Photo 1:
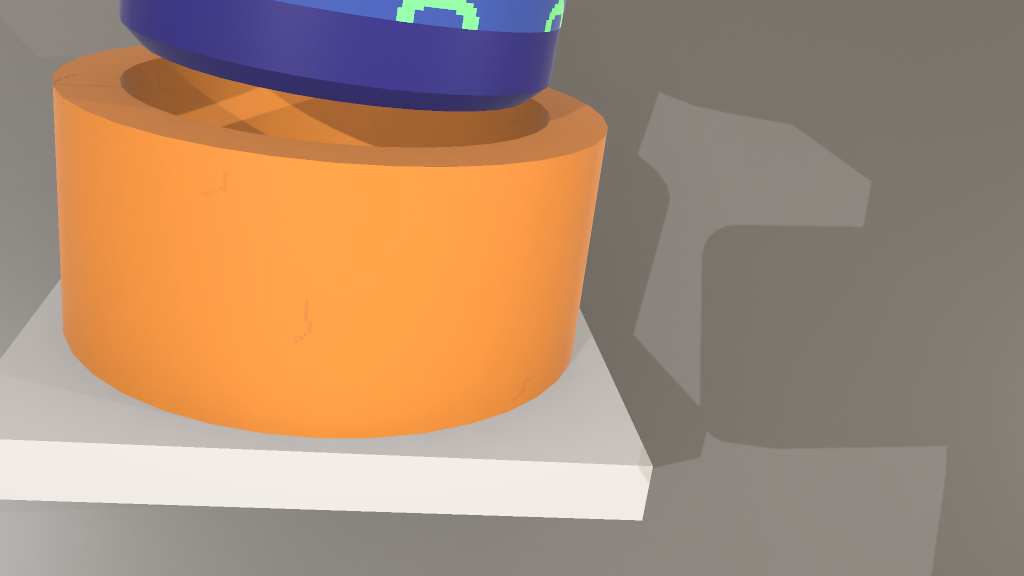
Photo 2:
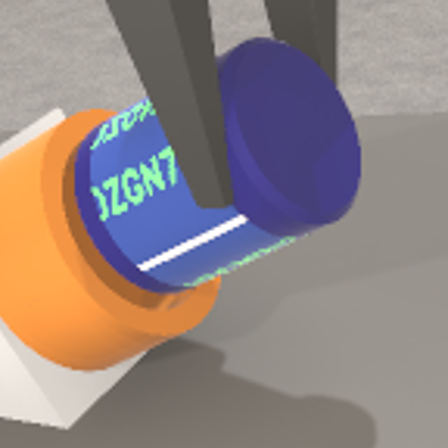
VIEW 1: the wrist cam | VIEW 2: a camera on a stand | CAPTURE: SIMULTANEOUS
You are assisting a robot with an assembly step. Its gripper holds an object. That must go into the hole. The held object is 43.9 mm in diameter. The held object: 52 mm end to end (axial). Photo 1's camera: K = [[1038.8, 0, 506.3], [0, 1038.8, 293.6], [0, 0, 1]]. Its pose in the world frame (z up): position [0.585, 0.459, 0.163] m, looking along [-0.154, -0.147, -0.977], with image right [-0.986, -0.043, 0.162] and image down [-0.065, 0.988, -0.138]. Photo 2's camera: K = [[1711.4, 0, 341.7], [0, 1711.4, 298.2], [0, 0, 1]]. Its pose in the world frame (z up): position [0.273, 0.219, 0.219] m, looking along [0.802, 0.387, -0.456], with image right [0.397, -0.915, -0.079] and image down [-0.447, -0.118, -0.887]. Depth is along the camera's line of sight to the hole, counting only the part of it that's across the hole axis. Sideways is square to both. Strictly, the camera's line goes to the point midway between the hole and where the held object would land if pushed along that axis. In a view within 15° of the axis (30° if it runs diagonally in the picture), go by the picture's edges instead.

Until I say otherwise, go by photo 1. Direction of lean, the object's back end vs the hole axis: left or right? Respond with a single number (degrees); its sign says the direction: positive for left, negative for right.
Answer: -3
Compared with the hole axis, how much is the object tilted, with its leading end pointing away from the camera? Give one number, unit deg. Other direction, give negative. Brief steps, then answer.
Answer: If it were straight, the object would be seen about 80° from end-on
It's seen about 81° from end-on
Its back end leans 81 - 80 = 1° farther from the camera, so its leading end points closer to the camera
Final answer: -1
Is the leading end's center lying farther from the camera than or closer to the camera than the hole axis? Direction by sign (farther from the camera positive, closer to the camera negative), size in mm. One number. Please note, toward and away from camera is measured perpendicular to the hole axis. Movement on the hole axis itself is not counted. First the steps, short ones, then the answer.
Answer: Photo 1: leading end at (341,63), hole at (342,91)
Photo 2: leading end at (141,208), hole at (135,220)
Let g be the gap along the axis, d the offset away from photo 1's camera, and s the offset to the right in photo 1
s ≈ -0.4 mm
In photo 1 it looks 2.9 mm out along the axis: 0.98 g + 0.2 d = 2.9
In photo 2 it looks -1.8 mm across the axis (down is positive): 0.99 d + 0.14 s = -1.8
Solving: g = 3.3 mm, d = -1.8 mm
Final answer: -1.8
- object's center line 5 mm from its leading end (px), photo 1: (346,15)
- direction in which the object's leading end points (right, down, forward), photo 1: [-0.17, 0.92, 0.35]
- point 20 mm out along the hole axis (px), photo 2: (194,188)
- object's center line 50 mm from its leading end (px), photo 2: (293,130)
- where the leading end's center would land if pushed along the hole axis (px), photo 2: (131,213)
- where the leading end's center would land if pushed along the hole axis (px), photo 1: (339,94)
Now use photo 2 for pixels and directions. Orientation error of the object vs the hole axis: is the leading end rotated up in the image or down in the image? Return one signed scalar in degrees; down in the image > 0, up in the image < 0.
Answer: -1
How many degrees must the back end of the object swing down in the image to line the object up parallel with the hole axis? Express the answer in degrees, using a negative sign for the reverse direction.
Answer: -1
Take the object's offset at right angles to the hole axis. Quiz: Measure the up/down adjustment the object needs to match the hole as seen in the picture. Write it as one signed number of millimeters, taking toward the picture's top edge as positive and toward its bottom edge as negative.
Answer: -1.8 mm
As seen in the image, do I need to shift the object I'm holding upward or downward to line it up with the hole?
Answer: downward
